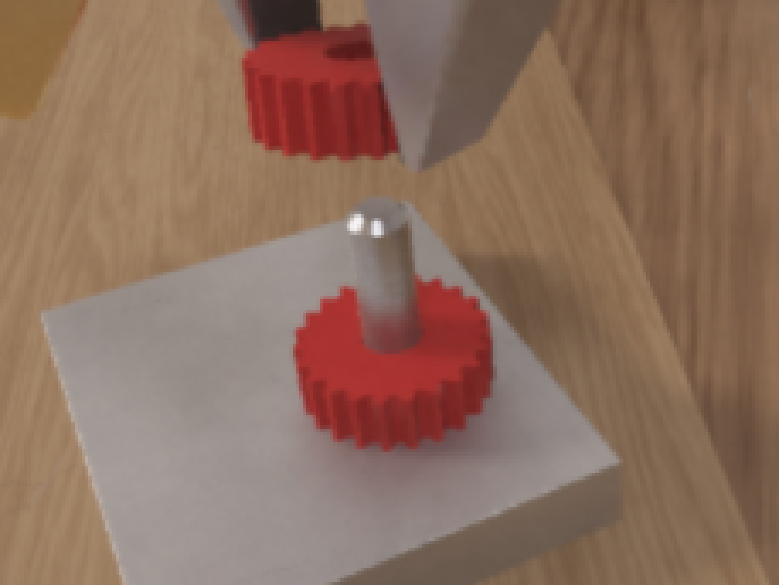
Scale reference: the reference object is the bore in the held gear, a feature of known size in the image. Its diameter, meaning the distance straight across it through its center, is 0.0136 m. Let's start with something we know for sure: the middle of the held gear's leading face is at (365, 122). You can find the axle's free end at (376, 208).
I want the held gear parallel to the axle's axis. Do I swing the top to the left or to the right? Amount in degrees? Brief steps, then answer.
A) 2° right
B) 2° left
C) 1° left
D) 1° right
Bottom at (365, 122)
10 mm back along its center line: (360, 72)
If it were straight, that would be at (359, 76)
The difference has a component of 1.7 px to the right
At about 5.28 px/mm, that's 1.7 / 5.28 = 0.3 mm
Its top leans asin(0.3 / 10) = 2° that way, so its bottom points to the left
Answer: B
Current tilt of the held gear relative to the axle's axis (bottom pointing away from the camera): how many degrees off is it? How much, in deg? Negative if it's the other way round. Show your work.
If it were straight, the held gear would be seen about 60° from end-on
It's seen about 72° from end-on
Its top leans 72 - 60 = 12° further from the camera, so its bottom points nearer to the camera
Answer: -12
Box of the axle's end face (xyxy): [355, 196, 398, 221]
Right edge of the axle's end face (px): (398, 206)
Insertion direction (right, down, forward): [0.03, 0.81, 0.59]
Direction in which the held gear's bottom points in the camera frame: [0.03, 0.91, 0.41]
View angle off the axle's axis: 56°
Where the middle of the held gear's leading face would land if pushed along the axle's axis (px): (376, 209)
